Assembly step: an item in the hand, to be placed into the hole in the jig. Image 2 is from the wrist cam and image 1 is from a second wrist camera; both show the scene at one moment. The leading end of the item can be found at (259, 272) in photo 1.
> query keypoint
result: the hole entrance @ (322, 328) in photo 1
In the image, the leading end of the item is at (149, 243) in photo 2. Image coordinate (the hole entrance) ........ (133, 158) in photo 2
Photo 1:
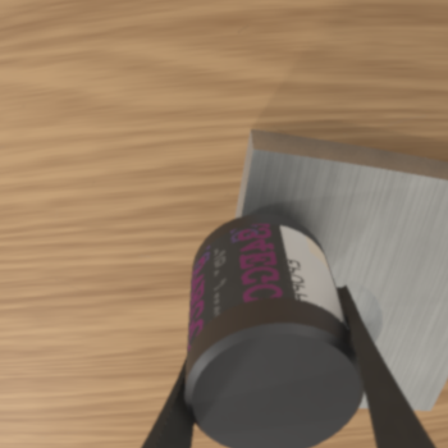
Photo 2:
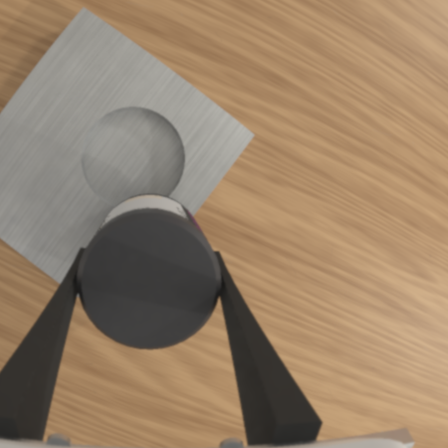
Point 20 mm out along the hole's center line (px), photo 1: (329, 359)
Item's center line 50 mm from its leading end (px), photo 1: (270, 355)
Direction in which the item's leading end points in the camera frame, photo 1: [-0.08, -0.51, 0.86]
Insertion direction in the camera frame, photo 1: [-0.07, -0.56, 0.83]
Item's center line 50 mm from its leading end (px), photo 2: (149, 270)
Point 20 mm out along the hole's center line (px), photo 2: (132, 157)
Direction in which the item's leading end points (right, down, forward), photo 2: [0.01, -0.13, 0.99]
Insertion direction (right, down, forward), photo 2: [-0.03, -0.09, 1.00]
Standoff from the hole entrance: 6.6 mm
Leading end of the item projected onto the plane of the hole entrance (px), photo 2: (149, 241)
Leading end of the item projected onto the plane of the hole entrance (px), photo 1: (258, 263)

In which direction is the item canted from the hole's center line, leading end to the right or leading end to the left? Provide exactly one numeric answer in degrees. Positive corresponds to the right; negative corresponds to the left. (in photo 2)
2

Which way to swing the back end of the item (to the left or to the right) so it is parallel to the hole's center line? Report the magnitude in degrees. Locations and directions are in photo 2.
Right, 2 degrees

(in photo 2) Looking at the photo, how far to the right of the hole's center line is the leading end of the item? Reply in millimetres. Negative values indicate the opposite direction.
8.4

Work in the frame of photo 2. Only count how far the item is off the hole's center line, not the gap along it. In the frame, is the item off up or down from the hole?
down

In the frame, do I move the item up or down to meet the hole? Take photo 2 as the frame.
up

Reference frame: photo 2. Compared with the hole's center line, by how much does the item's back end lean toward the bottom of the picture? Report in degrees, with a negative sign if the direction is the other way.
3

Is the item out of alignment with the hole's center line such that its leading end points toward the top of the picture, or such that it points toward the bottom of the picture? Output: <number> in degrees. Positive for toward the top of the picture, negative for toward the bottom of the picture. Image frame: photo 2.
3
